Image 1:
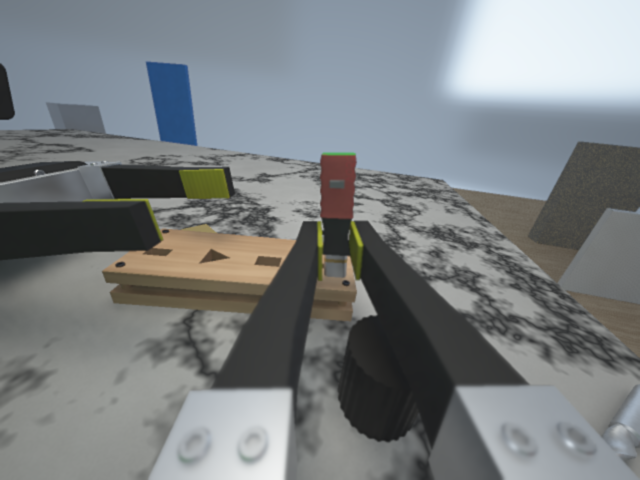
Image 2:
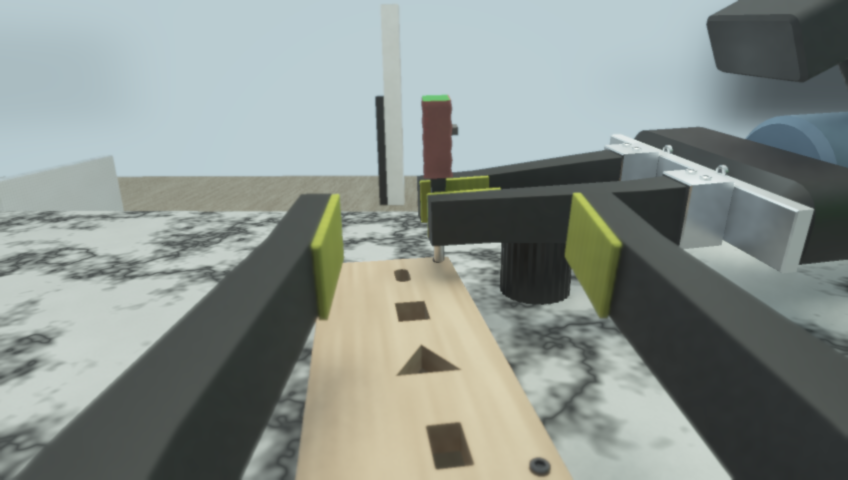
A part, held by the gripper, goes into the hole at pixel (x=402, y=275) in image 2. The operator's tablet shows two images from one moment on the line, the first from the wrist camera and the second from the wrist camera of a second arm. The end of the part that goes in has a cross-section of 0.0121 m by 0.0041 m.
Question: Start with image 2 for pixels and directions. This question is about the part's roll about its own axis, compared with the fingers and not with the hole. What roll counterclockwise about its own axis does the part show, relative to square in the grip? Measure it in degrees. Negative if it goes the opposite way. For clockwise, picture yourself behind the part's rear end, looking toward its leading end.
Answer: -8
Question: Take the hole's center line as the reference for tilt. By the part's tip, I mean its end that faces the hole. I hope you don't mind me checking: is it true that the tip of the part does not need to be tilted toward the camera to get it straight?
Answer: No
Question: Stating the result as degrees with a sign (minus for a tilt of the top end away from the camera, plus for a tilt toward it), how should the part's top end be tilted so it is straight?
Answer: -6°
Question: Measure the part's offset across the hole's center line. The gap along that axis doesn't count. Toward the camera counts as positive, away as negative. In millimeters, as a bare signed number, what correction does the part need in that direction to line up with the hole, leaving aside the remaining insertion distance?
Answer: 8
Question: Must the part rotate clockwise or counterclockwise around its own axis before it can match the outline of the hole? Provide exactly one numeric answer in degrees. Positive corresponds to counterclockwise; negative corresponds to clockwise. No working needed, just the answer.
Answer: +7
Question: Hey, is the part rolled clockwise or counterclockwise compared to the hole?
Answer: clockwise
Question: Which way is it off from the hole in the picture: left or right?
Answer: Right
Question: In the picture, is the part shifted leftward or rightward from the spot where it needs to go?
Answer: It's shifted rightward.
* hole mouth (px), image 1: [322, 265]
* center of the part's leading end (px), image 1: [335, 275]
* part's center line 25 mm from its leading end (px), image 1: [336, 232]
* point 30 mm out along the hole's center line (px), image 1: [327, 219]
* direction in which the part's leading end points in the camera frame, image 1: [0.00, 0.90, 0.43]
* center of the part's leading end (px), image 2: [438, 255]
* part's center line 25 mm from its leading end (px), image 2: [437, 196]
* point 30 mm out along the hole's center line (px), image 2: [399, 199]
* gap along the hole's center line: 5 mm
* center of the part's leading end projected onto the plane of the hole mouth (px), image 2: [439, 266]
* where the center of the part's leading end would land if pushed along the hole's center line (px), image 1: [333, 282]
